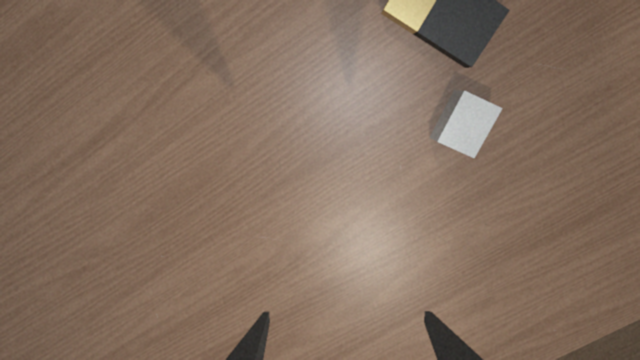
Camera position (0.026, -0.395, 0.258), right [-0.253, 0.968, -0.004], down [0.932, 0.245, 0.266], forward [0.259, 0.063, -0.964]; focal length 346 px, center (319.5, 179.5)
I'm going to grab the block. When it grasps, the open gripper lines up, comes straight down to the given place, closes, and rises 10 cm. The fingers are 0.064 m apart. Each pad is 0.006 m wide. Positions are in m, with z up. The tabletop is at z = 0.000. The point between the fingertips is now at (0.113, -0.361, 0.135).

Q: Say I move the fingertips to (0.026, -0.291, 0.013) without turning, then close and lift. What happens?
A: It's held firmly, and lifts cleanly.
